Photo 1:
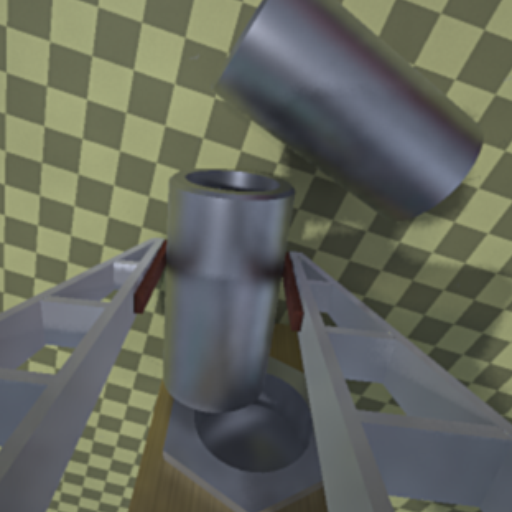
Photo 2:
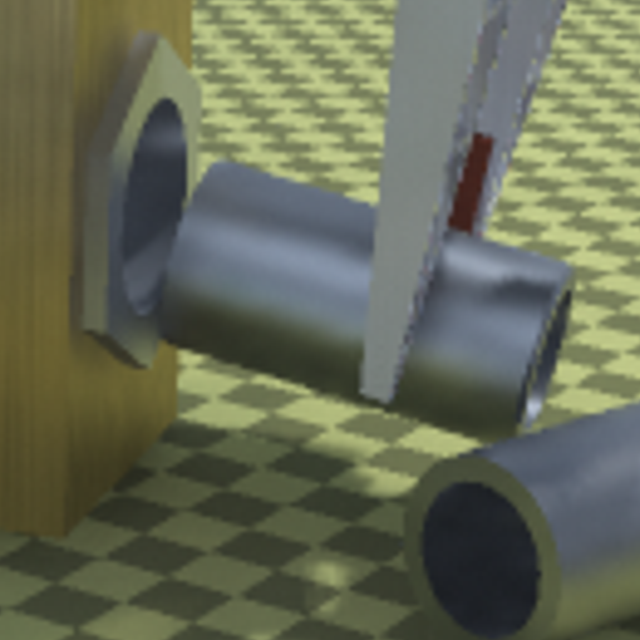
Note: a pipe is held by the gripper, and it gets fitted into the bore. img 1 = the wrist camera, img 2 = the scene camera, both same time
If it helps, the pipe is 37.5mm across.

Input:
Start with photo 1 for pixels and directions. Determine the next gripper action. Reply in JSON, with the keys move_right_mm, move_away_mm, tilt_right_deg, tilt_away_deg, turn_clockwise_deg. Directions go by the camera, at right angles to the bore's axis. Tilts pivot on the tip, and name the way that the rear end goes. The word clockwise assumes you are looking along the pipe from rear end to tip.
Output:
{"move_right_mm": 15.0, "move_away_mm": -12.4, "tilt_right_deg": -2, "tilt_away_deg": -9, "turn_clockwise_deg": 0}
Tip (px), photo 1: (213, 374)
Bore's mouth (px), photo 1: (253, 415)
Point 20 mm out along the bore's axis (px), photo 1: (258, 374)
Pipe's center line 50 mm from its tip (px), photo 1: (225, 248)
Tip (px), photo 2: (196, 253)
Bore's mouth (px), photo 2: (155, 206)
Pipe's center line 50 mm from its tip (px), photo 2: (440, 327)
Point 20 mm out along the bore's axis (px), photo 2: (258, 219)
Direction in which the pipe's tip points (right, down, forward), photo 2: [-0.94, -0.30, 0.14]
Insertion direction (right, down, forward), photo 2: [-0.97, -0.15, 0.17]
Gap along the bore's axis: 4.1 mm
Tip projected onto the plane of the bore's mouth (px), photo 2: (176, 250)
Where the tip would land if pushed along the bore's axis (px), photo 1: (213, 382)
